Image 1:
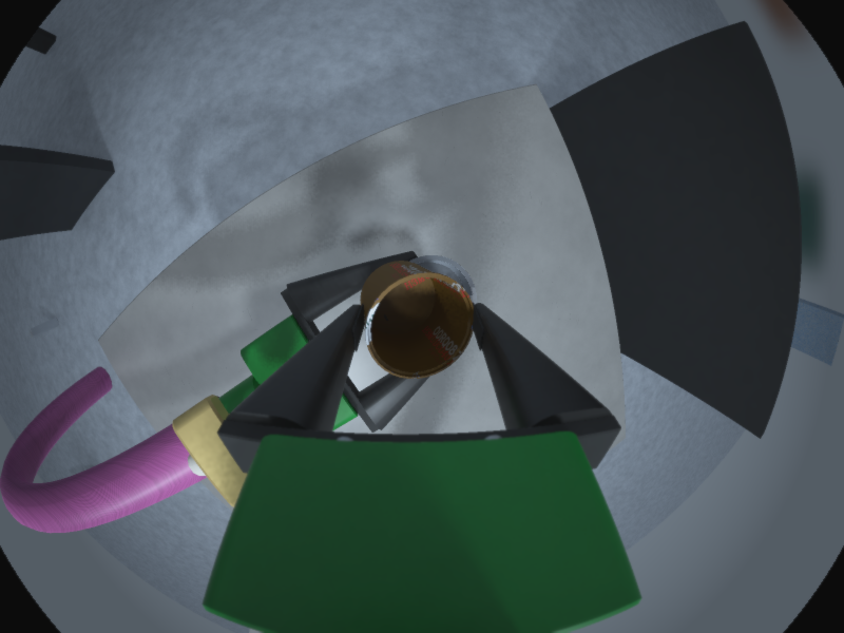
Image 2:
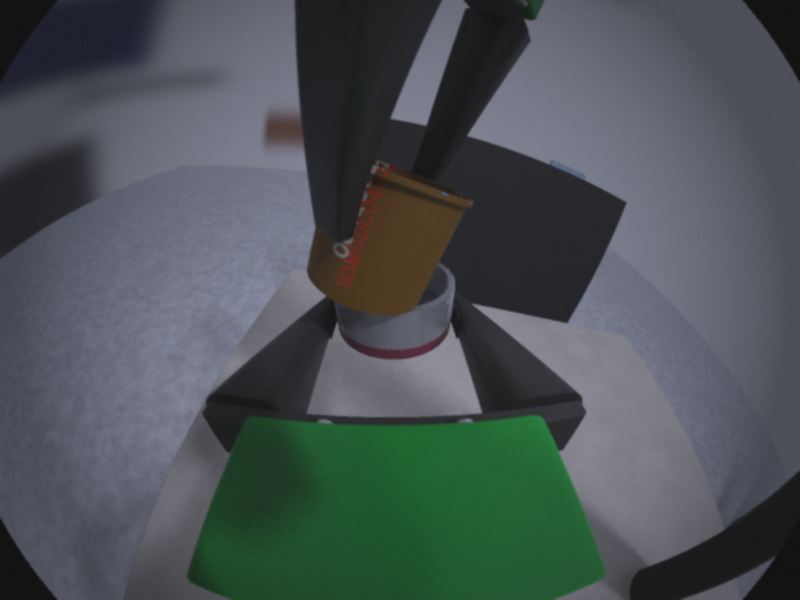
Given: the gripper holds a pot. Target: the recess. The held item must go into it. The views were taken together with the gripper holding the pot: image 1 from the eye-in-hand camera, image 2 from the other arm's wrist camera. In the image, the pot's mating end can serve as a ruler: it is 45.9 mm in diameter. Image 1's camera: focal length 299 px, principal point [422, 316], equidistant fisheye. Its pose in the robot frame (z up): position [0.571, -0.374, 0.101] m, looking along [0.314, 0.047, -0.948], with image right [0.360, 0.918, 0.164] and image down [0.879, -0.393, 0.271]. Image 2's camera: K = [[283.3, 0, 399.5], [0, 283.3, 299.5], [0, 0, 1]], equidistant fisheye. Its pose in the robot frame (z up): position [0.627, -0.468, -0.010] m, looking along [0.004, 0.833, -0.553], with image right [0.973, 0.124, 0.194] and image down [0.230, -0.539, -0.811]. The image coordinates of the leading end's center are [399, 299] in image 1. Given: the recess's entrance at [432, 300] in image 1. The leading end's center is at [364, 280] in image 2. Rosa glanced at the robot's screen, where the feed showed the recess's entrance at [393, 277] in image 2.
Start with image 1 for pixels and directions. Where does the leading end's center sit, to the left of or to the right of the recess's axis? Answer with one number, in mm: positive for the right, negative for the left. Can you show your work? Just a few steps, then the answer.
Leading end at [399, 299], recess at [432, 300]
Gap along the axis ≈ 8.2 mm
Pushed straight in, it lands at [399, 299]
Its miss has a component of 33.6 px to the left
Scale that way ≈ 1.64 px/mm
Offset = 33.6 / 1.64 = 20.5 mm
Answer: -20.5

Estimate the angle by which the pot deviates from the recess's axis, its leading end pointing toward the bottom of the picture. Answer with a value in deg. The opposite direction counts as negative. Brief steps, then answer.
Leading end at [399, 299]
30 mm back along its center line: [414, 318]
If it were straight, that would be at [400, 302]
The difference has a component of 16.5 px toward the bottom of the picture
At about 2.06 px/mm, that's 16.5 / 2.06 = 8.0 mm
Its tail end leans asin(8.0 / 30) = 15° that way, so its leading end points toward the top of the picture
Answer: -15

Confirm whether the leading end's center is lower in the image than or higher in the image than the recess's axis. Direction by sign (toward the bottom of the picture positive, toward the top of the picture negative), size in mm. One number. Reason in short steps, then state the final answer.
Leading end at [399, 299], recess at [432, 300]
Gap along the axis ≈ 8.2 mm
Pushed straight in, it lands at [399, 299]
Its miss has a component of 2.0 px toward the top of the picture
Scale that way ≈ 1.64 px/mm
Offset = 2.0 / 1.64 = 1.2 mm
Answer: -1.2

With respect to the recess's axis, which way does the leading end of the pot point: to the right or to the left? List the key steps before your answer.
Leading end at [399, 299]
30 mm back along its center line: [414, 318]
If it were straight, that would be at [400, 302]
The difference has a component of 13.9 px to the right
At about 2.06 px/mm, that's 13.9 / 2.06 = 6.7 mm
Its tail end leans asin(6.7 / 30) = 13° that way, so its leading end points to the left
Answer: left
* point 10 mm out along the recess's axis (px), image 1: [434, 301]
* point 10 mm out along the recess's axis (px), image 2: [393, 257]
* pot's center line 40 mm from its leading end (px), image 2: [399, 182]
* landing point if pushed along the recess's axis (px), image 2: [365, 297]

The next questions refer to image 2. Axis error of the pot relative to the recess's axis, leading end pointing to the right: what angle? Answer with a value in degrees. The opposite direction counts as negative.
-20

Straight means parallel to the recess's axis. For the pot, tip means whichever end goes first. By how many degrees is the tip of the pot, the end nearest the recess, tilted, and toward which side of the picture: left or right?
20° to the left
